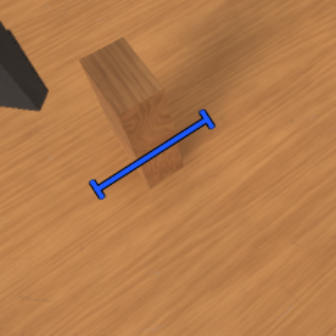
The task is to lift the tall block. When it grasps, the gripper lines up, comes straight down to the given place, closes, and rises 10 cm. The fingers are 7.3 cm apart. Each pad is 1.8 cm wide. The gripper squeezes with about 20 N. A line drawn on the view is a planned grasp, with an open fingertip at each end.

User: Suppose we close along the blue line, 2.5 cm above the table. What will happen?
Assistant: It's held firmly, and lifts cleanly.
